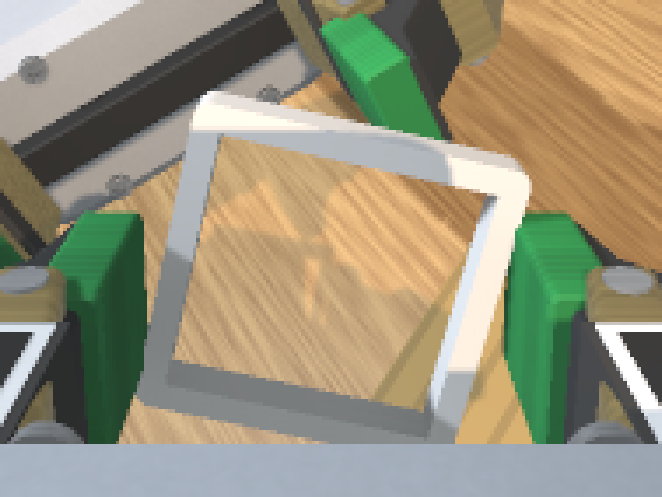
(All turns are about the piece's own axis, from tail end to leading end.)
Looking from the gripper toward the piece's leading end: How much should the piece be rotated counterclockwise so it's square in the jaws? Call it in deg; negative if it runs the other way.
13
